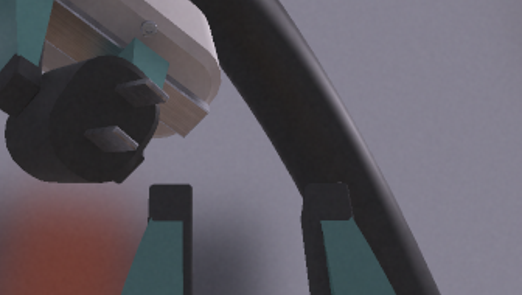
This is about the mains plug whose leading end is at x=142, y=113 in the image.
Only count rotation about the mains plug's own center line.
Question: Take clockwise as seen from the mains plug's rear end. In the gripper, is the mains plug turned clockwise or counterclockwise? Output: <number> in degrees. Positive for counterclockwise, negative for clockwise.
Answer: 6.0

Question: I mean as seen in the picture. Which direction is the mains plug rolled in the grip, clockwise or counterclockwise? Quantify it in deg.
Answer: 6.0° clockwise
